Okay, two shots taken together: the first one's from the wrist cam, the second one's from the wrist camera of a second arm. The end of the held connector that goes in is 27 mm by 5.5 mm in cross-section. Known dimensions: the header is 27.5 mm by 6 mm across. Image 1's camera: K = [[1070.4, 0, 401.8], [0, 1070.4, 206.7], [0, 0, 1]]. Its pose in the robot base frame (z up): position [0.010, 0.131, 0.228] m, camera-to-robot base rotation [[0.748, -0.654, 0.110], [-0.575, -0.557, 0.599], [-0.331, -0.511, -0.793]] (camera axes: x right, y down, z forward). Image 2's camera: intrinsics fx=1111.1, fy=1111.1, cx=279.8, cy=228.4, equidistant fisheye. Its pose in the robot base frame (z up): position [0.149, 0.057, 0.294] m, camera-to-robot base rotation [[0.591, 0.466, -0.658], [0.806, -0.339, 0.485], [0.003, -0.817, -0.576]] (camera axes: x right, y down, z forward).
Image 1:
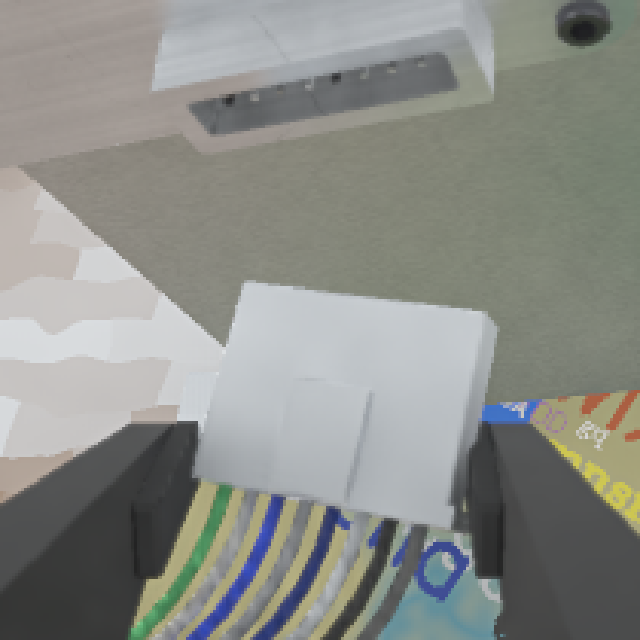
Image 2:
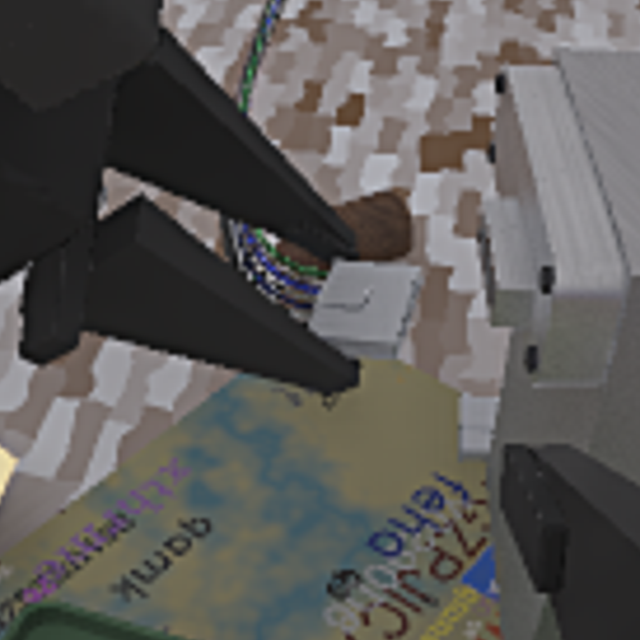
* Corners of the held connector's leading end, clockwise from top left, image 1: (242, 280), (486, 310), (499, 326), (264, 296)
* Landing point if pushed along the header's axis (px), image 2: (478, 313)
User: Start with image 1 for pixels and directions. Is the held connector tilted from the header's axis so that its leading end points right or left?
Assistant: Right
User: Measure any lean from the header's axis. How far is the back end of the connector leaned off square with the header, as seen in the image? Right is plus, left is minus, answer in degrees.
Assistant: -10°
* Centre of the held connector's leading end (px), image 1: (367, 303)
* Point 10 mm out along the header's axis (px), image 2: (440, 258)
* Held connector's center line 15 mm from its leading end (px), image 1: (333, 447)
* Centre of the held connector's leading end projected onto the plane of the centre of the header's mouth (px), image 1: (374, 177)
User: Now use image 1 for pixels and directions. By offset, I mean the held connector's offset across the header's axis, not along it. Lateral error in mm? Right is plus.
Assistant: 6.2 mm
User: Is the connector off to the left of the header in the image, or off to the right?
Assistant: It's off to the right.
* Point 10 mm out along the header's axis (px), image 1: (313, 180)
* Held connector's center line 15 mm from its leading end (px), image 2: (345, 306)
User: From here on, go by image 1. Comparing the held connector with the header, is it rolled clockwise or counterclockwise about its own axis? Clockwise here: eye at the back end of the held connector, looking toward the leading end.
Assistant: Clockwise
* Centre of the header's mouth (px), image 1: (320, 96)
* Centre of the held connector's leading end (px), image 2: (409, 311)
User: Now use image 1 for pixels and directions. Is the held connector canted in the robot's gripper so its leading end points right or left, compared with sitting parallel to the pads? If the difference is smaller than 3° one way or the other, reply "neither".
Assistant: Right
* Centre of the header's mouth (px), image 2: (486, 259)
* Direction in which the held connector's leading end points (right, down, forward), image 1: [0.21, -0.92, 0.32]
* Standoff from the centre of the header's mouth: 15.6 mm
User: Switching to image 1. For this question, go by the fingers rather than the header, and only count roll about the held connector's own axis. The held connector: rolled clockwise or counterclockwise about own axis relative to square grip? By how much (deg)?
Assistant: 19° counterclockwise
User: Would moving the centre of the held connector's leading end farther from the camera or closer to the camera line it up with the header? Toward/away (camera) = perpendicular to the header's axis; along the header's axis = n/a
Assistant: Closer
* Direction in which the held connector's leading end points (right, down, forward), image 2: [0.94, 0.06, -0.32]
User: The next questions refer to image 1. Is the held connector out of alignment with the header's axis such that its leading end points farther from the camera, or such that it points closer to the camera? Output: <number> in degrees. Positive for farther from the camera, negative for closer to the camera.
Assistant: -14
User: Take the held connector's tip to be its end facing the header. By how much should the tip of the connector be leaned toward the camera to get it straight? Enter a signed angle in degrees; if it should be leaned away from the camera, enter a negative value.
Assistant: -14°
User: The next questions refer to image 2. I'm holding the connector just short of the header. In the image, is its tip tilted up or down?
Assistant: Down
